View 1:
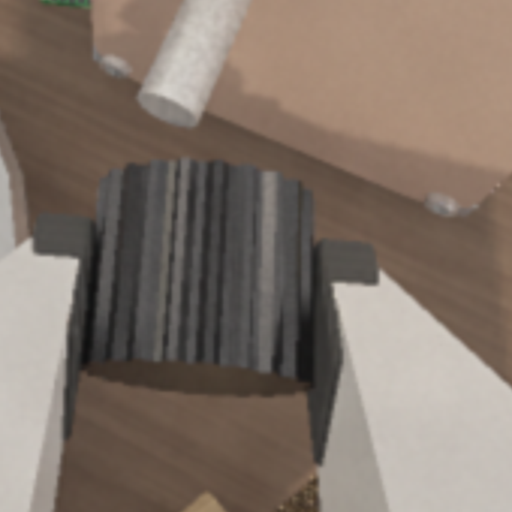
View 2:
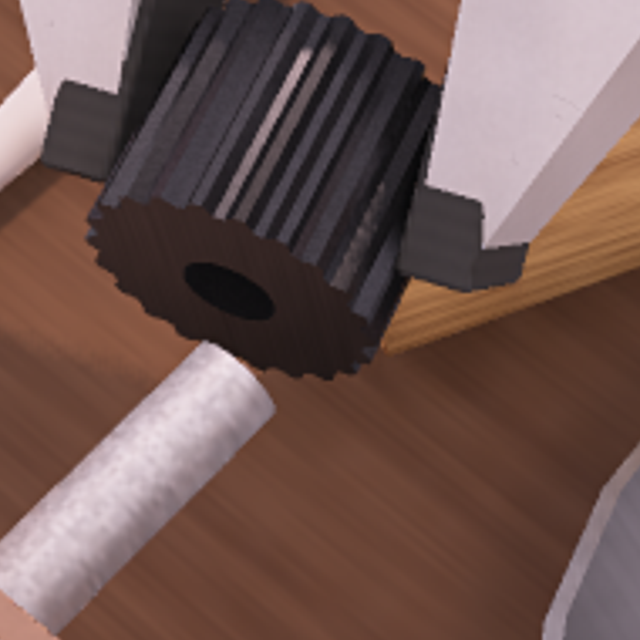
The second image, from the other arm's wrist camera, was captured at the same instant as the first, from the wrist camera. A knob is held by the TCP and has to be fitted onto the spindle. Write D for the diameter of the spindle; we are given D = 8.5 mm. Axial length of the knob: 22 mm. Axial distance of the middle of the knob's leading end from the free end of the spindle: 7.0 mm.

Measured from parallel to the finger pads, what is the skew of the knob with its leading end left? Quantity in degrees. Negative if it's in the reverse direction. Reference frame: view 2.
0
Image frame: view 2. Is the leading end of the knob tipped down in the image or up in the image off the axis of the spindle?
down
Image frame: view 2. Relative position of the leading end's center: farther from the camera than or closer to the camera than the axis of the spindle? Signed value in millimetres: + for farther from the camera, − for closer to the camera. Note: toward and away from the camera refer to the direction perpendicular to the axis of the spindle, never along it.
7
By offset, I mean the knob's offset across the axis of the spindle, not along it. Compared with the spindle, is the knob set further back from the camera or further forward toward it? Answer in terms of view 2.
Further back
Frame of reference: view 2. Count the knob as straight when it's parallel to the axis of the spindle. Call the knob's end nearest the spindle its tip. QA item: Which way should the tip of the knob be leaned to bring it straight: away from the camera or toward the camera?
The tip should be leaned 9° away from the camera.
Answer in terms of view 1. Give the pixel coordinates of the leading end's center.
x=206, y=193
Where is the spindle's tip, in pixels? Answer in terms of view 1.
x=167, y=110
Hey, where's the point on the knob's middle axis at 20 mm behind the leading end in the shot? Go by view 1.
x=196, y=359
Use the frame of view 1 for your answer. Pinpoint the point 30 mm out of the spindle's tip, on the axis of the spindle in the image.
x=65, y=332
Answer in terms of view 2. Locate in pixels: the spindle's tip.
x=237, y=379
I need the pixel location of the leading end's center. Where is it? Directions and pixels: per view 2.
x=229, y=291
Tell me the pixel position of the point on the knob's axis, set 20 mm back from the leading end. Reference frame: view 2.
x=321, y=113
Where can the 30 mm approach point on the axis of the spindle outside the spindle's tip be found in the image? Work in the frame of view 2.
x=472, y=145
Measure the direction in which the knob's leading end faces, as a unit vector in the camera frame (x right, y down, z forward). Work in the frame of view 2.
[-0.35, 0.81, -0.48]
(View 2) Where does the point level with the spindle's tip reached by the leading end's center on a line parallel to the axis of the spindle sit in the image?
x=173, y=346
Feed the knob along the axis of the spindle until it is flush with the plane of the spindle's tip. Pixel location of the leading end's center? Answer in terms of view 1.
x=226, y=145
